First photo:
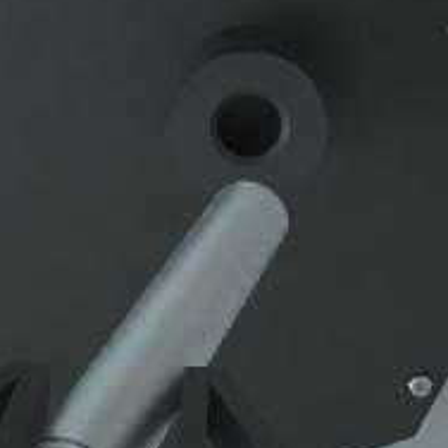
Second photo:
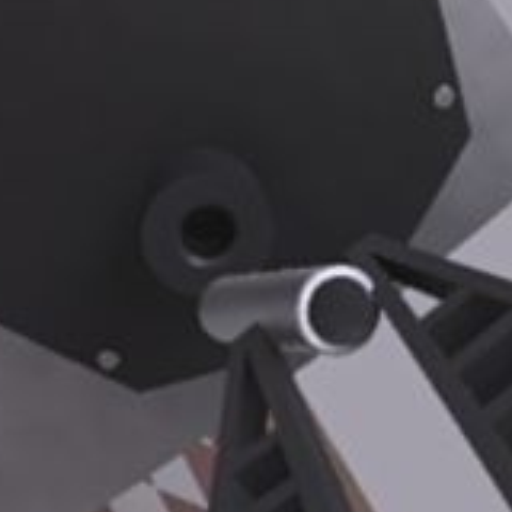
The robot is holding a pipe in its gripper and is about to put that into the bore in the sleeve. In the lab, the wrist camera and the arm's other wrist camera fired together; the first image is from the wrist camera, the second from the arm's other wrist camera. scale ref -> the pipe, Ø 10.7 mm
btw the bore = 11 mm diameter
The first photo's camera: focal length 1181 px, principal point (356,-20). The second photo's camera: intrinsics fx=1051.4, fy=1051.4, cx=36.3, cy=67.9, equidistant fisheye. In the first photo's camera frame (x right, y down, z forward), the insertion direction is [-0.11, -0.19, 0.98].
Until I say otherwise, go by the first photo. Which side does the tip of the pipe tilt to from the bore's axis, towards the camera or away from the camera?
Towards
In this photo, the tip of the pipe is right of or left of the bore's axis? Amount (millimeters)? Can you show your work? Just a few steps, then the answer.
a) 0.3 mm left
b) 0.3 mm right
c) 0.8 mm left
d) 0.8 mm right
Tip at (250,216), bore at (249,128)
Gap along the axis ≈ 38.8 mm
Pushed straight in, it lands at (244,126)
Its miss has a component of 4.6 px left
Scale that way ≈ 6.03 px/mm
Offset = 4.6 / 6.03 = 0.8 mm
=> c
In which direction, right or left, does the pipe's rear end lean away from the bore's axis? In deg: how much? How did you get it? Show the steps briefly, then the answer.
Tip at (250,216)
30 mm back along its center line: (157,355)
If it were straight, that would be at (257,322)
The difference has a component of 103.4 px left
At about 9.12 px/mm, that's 103.4 / 9.12 = 11.3 mm
Its rear end leans asin(11.3 / 30) = 22° that way, so its tip points right
=> Left, 22°
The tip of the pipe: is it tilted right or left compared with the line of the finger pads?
Right
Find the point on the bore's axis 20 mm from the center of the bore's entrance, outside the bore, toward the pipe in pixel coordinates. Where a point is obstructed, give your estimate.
(252,170)
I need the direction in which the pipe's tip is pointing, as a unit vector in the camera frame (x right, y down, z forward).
[0.27, -0.33, 0.90]
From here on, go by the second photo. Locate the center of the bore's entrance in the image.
(208,235)
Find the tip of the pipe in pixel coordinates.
(231,309)
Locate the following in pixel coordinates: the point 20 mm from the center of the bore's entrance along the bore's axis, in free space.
(216,270)
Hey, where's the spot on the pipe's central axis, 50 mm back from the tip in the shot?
(340,310)
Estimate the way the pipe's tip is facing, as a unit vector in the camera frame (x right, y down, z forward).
[-0.07, 0.22, 0.97]
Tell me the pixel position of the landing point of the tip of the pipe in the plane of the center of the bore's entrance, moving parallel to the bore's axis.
(212,234)
